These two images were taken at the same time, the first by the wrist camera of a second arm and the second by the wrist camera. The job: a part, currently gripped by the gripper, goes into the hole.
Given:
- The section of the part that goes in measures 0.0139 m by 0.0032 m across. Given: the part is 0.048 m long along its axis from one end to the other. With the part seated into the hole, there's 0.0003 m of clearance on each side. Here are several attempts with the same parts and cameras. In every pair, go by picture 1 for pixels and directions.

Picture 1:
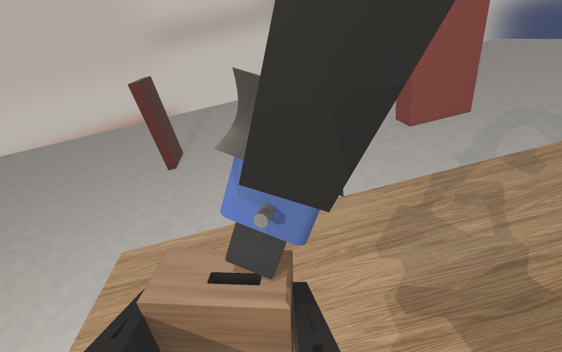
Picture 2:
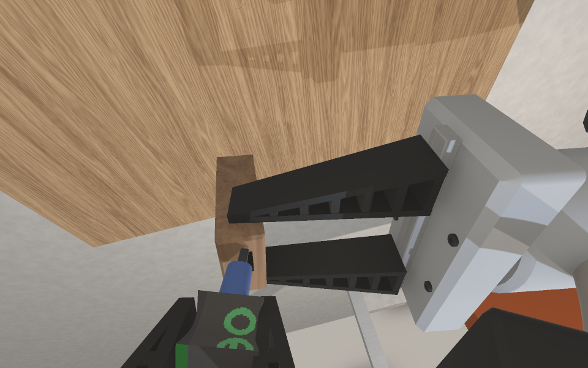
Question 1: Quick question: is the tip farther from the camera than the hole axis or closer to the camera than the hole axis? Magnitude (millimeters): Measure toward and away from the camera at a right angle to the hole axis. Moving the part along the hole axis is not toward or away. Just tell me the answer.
0.7 mm farther
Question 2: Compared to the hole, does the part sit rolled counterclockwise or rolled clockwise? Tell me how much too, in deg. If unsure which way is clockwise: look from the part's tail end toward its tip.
9 deg clockwise
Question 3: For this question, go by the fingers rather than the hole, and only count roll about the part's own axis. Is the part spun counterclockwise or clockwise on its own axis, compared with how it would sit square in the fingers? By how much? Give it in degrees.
9 deg clockwise
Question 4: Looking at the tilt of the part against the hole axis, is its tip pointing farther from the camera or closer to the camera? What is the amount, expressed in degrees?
4 deg closer
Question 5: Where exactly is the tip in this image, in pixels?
(249, 266)

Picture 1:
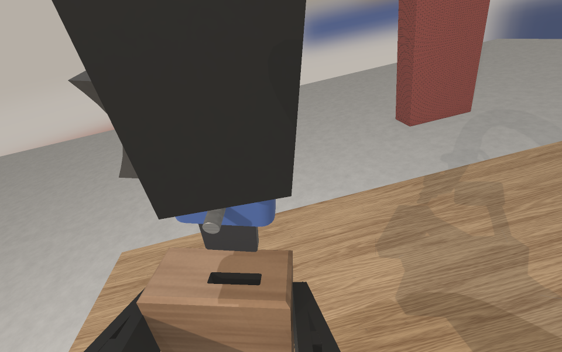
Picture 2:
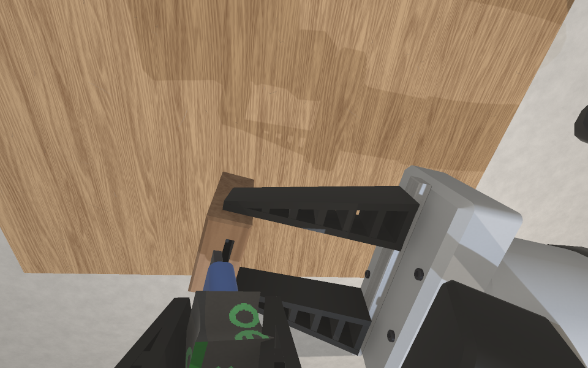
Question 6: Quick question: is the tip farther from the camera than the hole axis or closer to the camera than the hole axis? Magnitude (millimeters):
4.0 mm farther
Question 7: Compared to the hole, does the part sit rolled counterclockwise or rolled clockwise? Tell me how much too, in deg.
1 deg counterclockwise
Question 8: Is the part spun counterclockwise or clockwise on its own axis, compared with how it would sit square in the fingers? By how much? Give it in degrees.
17 deg clockwise
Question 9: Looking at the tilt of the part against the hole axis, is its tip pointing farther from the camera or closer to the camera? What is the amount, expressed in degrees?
11 deg farther
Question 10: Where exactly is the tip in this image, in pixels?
(232, 245)
